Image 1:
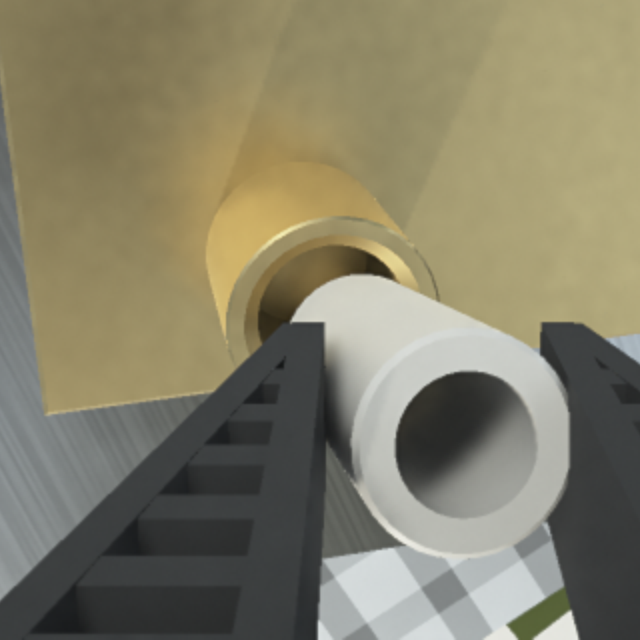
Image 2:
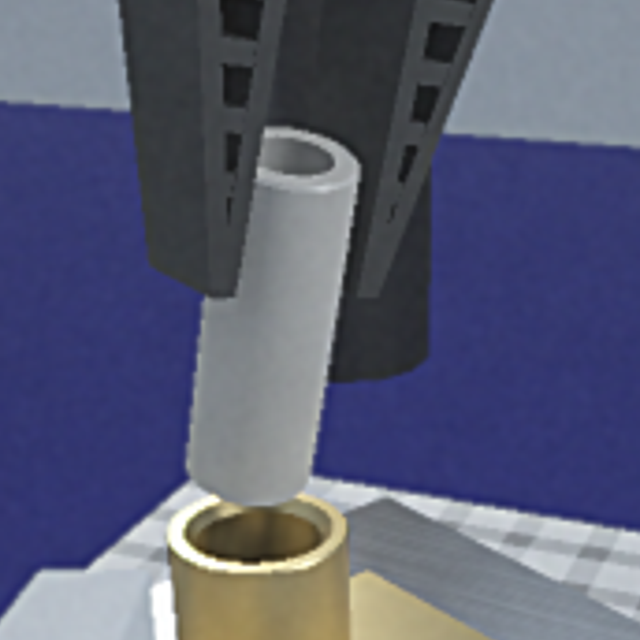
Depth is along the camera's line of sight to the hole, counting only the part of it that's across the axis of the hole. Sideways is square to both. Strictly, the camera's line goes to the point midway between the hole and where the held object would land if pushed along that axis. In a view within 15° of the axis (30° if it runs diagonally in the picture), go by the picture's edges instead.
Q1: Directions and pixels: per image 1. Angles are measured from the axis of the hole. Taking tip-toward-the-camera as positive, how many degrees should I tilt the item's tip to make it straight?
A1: 13 degrees
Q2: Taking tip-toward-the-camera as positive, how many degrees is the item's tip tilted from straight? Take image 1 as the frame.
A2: -13 degrees
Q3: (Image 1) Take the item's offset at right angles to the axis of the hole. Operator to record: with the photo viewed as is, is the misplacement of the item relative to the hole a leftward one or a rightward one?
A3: Rightward
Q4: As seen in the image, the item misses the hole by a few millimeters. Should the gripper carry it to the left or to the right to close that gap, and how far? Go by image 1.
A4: To the left, 1 mm
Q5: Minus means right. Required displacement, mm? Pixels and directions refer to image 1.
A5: 1 mm
